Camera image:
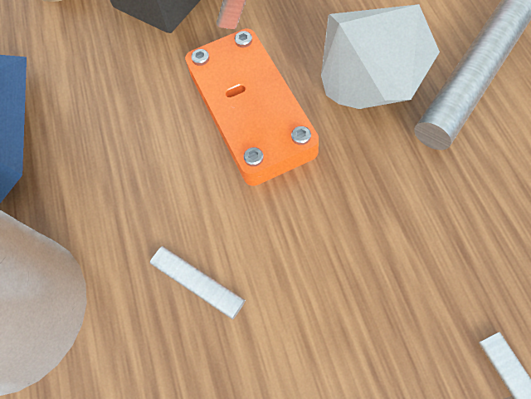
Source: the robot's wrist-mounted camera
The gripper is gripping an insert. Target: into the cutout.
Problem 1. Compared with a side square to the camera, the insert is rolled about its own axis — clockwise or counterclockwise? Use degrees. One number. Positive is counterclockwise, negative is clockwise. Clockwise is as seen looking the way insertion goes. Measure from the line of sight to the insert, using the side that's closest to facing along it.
17
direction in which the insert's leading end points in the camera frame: [-0.28, 0.26, 0.92]
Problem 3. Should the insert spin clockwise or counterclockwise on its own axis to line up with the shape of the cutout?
counterclockwise
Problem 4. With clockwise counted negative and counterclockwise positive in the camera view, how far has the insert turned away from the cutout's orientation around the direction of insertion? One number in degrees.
-22°
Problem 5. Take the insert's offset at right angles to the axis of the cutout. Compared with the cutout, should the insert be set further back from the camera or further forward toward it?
Further forward
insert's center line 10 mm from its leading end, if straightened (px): (222, 1)
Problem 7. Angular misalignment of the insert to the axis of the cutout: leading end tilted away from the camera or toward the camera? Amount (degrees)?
12° away
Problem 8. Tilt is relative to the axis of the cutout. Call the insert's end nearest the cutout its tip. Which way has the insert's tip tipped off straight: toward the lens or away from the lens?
Away from the lens, by 12°.
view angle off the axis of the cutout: 38°
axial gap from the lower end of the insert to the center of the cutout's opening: 17 mm
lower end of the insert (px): (226, 24)
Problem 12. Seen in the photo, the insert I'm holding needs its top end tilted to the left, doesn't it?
Yes
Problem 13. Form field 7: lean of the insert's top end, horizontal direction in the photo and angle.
Right, 19°
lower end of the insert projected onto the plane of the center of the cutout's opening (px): (232, 57)
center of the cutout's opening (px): (235, 90)
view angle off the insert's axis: 38°
